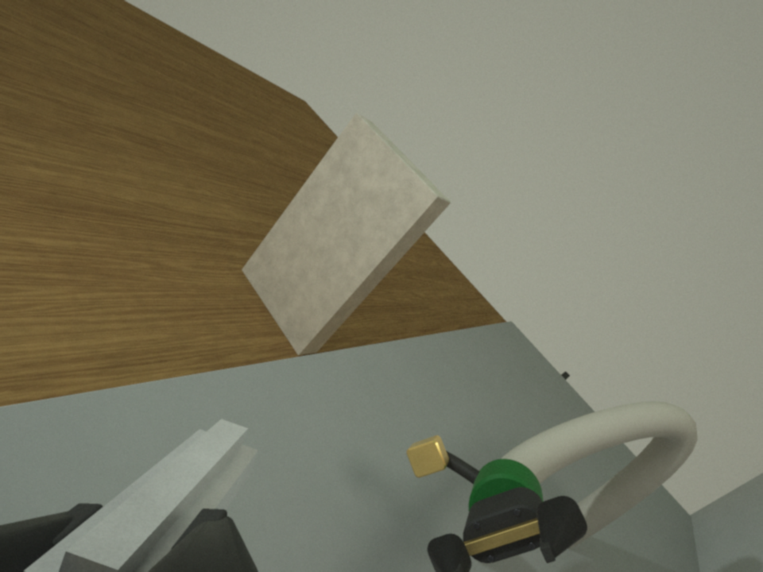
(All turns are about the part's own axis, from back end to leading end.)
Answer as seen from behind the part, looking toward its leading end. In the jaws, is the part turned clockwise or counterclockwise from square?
clockwise

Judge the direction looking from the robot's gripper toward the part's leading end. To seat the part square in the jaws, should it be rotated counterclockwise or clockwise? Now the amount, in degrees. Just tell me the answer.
counterclockwise, 17°

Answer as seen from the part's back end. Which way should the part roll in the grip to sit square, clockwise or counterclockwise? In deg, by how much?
counterclockwise, 17°
